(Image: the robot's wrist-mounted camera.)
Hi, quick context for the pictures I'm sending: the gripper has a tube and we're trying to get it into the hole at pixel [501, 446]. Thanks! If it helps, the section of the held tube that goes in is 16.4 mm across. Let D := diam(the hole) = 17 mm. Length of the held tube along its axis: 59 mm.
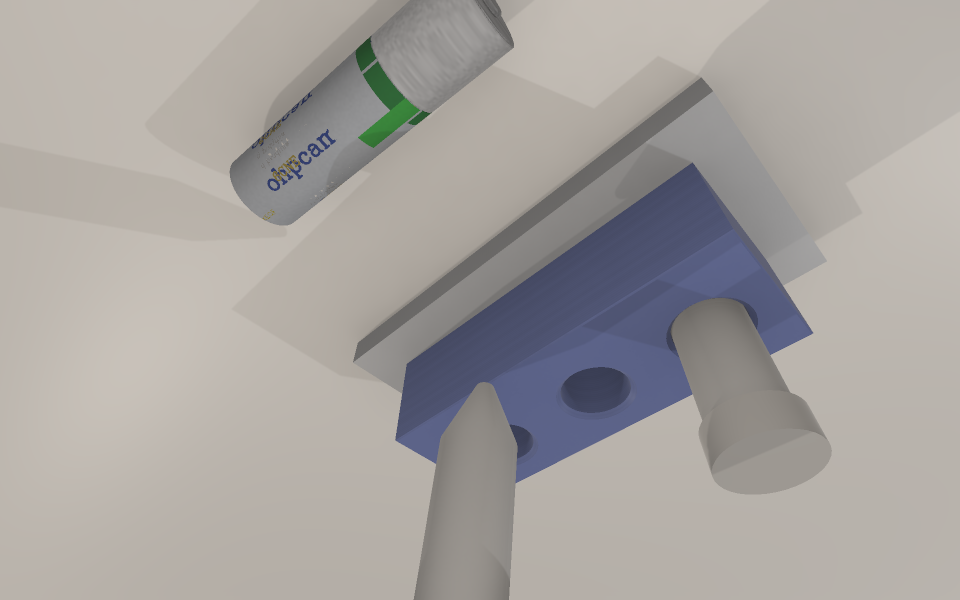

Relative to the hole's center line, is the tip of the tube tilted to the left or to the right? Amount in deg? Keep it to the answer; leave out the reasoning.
5 degrees right
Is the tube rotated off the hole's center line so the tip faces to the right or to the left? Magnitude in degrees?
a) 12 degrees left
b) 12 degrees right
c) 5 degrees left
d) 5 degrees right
d
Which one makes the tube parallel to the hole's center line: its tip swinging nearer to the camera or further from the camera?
Further
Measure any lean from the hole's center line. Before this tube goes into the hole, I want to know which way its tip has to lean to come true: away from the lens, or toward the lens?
Away from the lens
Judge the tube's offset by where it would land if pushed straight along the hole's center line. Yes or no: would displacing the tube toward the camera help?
No
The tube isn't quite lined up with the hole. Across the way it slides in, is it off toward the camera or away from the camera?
toward
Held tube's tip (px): (485, 387)
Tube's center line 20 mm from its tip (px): (476, 467)
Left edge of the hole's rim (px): (469, 446)
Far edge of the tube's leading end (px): (485, 392)
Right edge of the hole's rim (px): (533, 446)
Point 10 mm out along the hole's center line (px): (502, 480)
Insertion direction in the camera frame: [-0.01, -0.64, 0.77]
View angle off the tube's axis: 55 degrees
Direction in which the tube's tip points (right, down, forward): [0.08, -0.71, 0.70]
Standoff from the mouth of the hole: 2.8 mm
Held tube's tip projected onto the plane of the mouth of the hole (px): (485, 378)
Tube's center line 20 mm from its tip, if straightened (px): (484, 463)
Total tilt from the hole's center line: 7 degrees
